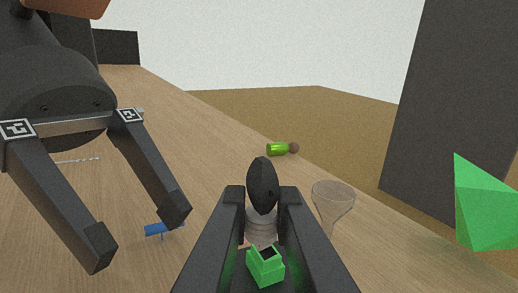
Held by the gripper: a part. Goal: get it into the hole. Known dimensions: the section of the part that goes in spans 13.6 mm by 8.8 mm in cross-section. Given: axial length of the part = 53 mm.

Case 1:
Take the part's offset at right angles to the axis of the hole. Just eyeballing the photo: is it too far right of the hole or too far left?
It's too far left.

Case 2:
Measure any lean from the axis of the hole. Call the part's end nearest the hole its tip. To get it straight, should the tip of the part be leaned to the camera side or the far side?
Lean it 4° to the far side.

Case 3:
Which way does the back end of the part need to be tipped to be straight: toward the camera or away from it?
The back end needs to be tipped toward the camera.

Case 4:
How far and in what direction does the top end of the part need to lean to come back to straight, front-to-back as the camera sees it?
4° toward the camera

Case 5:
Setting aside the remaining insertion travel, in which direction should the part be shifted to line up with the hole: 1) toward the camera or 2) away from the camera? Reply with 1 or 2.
2

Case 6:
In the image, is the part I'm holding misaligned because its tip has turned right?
Yes

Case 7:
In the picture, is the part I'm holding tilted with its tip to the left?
No
